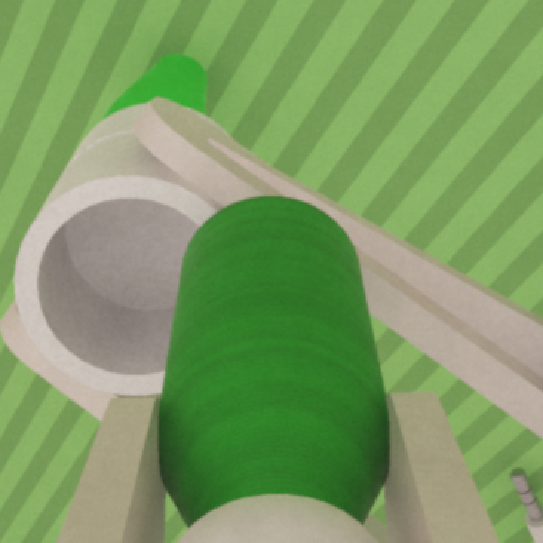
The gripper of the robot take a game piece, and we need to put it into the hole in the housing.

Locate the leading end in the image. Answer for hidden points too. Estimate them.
(270, 278)
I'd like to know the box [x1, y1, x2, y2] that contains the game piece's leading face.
[185, 198, 355, 354]
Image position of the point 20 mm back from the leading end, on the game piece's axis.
(272, 367)
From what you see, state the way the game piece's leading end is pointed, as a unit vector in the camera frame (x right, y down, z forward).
[0.00, -0.34, 0.94]
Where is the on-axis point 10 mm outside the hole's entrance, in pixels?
(121, 324)
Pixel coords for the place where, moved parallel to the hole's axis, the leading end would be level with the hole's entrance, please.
(270, 271)
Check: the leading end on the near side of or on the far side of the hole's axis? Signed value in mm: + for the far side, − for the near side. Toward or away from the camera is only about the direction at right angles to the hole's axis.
-4
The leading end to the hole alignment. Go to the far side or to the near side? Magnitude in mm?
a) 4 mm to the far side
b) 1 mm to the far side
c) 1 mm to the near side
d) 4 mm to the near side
a
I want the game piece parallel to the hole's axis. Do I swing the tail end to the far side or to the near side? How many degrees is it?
3.1° to the near side
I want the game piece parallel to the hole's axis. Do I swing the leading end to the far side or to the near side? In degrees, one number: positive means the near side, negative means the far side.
-3.1
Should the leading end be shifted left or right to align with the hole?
left
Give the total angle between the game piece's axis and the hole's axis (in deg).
3.1
